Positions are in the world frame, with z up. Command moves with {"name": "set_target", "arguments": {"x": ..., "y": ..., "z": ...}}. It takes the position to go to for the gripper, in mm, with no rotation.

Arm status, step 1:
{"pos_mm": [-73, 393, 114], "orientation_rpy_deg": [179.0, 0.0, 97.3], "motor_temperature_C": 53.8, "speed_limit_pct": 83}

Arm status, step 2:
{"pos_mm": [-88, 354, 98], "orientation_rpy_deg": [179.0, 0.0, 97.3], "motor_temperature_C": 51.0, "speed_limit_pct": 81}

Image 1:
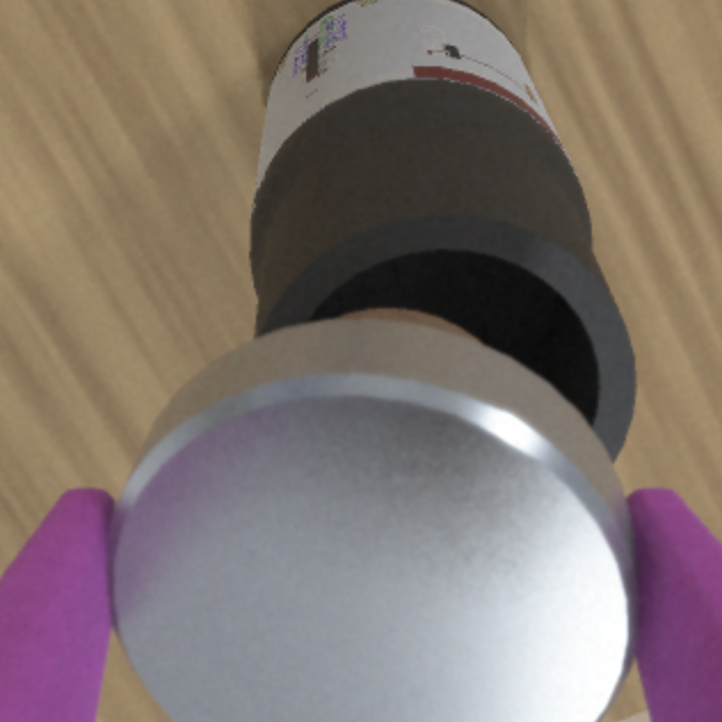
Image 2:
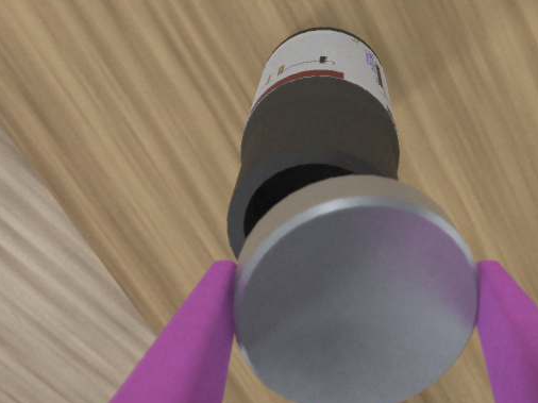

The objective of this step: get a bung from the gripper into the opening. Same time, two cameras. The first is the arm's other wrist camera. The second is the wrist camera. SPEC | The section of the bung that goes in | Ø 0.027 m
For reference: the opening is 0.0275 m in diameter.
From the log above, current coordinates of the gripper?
[-88, 354, 98]
